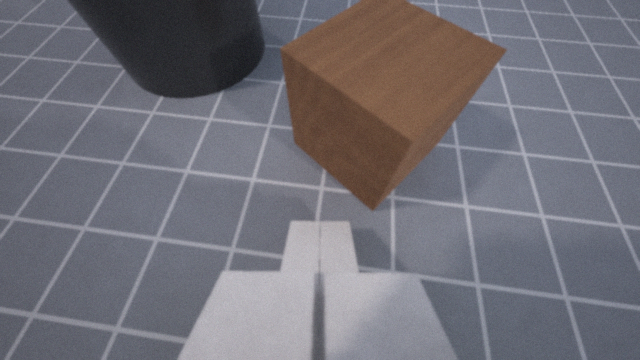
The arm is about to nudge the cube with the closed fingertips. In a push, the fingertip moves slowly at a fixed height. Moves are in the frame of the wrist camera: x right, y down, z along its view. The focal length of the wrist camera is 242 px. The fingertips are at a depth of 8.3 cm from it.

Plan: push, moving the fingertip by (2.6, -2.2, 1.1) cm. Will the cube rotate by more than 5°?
Yes

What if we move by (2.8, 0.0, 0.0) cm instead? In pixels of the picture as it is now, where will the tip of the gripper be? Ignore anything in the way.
(400, 237)

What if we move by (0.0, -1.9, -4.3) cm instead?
(319, 182)

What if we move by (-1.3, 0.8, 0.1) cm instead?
(283, 262)

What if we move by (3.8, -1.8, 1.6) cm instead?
(413, 185)
